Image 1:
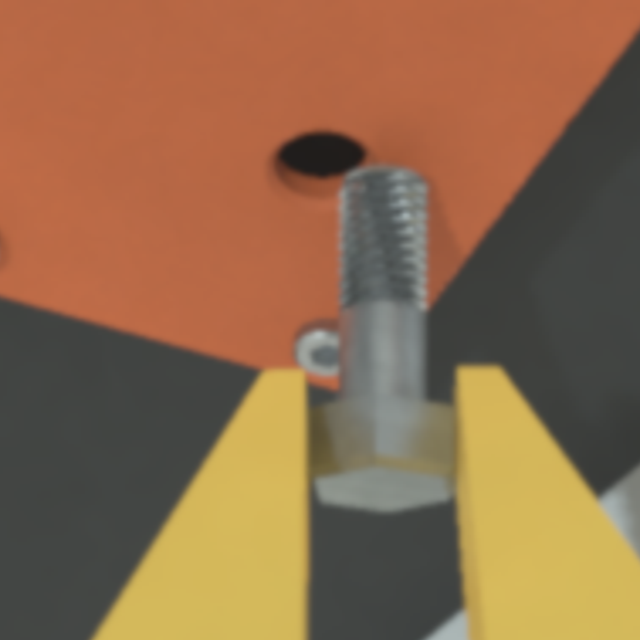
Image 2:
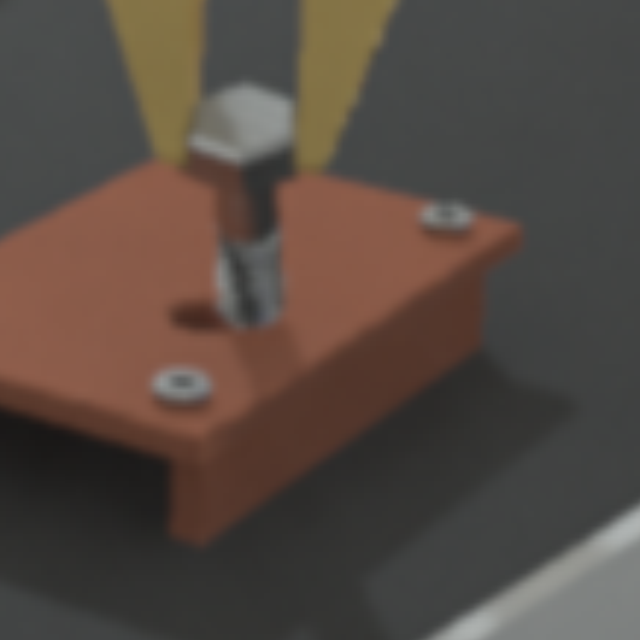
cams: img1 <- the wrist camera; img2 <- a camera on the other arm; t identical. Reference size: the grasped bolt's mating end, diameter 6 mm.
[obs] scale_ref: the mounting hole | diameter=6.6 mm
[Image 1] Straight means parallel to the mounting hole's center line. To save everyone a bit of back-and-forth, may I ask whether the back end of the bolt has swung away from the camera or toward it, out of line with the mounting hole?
Away
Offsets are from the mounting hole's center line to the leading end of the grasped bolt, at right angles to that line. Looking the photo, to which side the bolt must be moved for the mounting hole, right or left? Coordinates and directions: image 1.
Left
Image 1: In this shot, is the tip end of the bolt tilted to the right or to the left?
It's tilted to the right.
